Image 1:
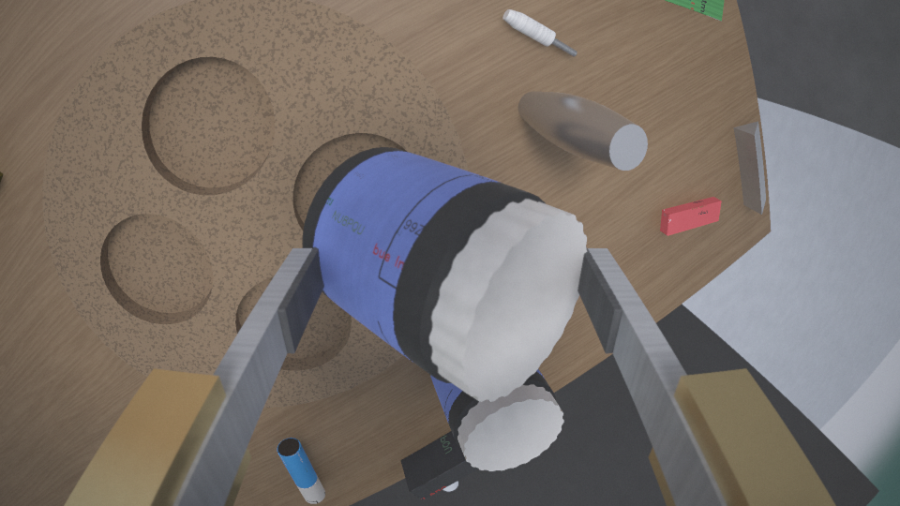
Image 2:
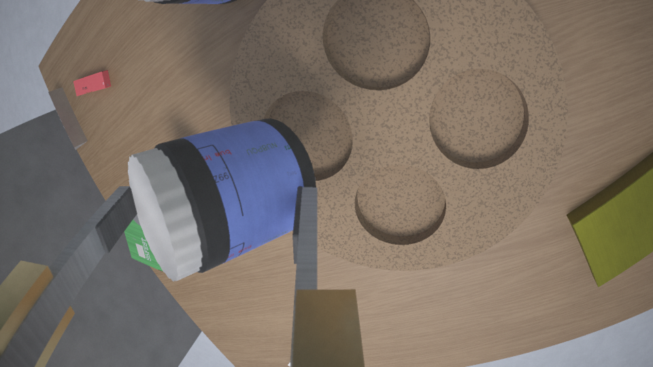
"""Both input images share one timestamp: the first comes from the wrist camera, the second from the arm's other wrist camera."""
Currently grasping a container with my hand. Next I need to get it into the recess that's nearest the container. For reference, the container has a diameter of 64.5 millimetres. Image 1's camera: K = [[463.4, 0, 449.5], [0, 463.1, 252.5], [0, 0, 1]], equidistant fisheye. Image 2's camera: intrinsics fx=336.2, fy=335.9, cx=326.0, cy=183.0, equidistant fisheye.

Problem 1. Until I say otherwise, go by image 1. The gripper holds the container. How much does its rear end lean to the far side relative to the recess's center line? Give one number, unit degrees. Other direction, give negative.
+9
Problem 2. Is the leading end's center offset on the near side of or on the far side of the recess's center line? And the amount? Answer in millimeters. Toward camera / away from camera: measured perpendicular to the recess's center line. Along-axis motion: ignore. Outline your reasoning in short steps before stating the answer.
Image 1: leading end at [371, 226], recess at [359, 198]
Image 2: leading end at [279, 173], recess at [305, 137]
Let g be the gap along the axis, d the offset away from image 1's camera, and s the offset to the right in image 1
s ≈ 1.3 mm
In image 1 it looks 11.9 mm out along the axis: 0.35 g + 0.94 d - 0.01 s = 11.9
In image 2 it looks 25.0 mm out along the axis: 0.44 g - 0.55 d + 0.71 s = 25.0
Solving: g = 48.2 mm, d = -5.3 mm
So: near side, 5.3 mm
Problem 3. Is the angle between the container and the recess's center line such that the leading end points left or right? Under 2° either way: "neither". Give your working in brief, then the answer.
Leading end at [371, 226]
50 mm back along its center line: [464, 275]
If it were straight, that would be at [392, 292]
The difference has a component of 76.3 px right
At about 3.19 px/mm, that's 76.3 / 3.19 = 23.9 mm
Its rear end leans asin(23.9 / 50) = 29° that way, so its leading end points left
So: left
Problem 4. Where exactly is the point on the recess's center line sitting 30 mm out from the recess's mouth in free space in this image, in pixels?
[366, 221]
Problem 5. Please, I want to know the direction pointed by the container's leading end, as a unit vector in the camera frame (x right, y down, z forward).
[-0.71, -0.36, 0.60]
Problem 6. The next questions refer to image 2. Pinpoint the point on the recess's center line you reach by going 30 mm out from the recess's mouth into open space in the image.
[290, 153]
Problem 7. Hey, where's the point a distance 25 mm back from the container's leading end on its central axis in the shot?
[242, 186]
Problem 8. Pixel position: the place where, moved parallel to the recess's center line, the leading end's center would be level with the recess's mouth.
[305, 145]
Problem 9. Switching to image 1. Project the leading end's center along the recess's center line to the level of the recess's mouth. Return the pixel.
[359, 188]
